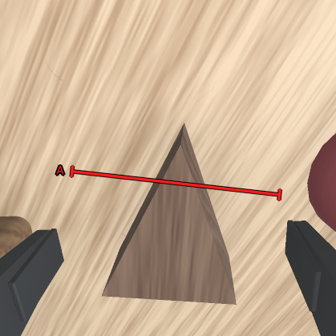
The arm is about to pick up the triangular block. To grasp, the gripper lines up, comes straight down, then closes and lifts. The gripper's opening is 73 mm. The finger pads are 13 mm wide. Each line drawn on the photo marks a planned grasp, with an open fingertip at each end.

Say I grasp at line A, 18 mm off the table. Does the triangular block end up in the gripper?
Yes.
